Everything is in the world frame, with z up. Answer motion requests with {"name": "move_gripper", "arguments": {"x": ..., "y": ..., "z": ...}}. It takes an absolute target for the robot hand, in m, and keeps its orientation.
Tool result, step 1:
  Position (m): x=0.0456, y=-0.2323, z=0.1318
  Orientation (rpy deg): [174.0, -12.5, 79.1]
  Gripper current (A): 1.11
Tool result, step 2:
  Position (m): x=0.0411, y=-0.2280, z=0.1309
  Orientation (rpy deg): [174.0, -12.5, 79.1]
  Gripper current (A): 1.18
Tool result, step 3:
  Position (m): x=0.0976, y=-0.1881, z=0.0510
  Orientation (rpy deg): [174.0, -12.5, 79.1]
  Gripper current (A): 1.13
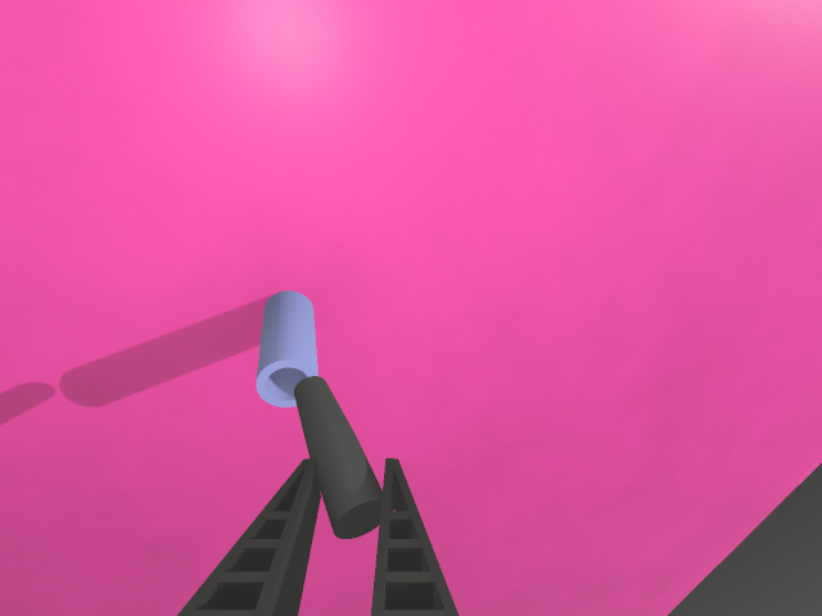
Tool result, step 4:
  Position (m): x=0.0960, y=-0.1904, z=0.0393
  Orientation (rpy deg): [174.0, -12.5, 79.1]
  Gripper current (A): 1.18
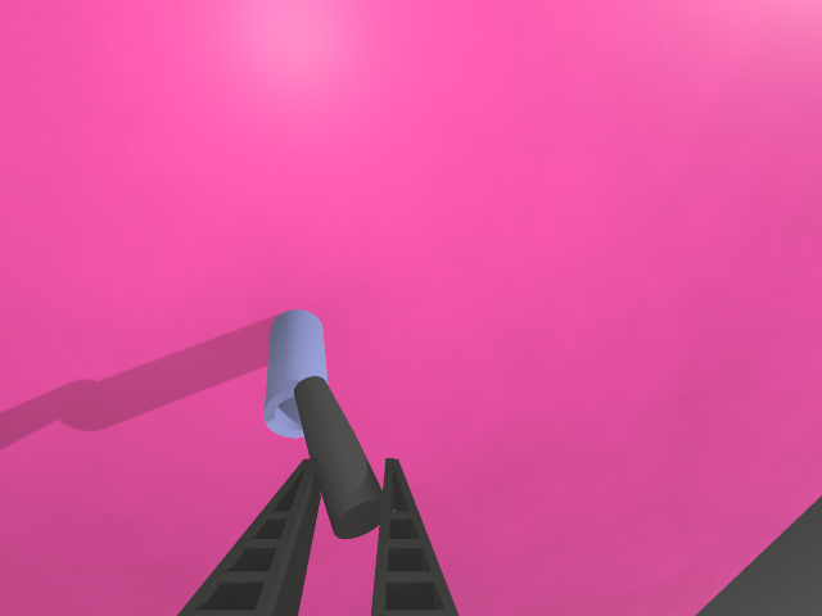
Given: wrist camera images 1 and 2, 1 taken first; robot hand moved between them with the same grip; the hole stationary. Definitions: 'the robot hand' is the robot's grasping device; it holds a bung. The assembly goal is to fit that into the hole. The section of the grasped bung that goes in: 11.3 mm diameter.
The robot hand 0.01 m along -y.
{"name": "move_gripper", "arguments": {"x": 0.0960, "y": -0.2004, "z": 0.0393}}
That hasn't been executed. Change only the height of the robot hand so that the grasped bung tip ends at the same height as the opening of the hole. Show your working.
Now at x=0.0960, y=-0.1904, z=0.0393
Move by x=0.0000, y=0.0000, z=-0.0012
x: 0.0960 + 0.0000 = 0.0960
y: -0.1904 + 0.0000 = -0.1904
z: 0.0393 - 0.0012 = 0.0381
=> {"name": "move_gripper", "arguments": {"x": 0.0960, "y": -0.1904, "z": 0.0381}}
